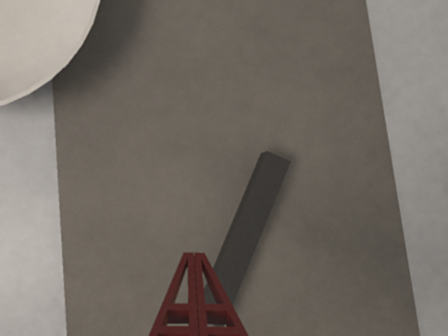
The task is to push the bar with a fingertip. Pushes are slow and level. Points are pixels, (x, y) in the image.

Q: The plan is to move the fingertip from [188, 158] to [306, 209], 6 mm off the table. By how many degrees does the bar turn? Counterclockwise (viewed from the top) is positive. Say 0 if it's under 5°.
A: -42
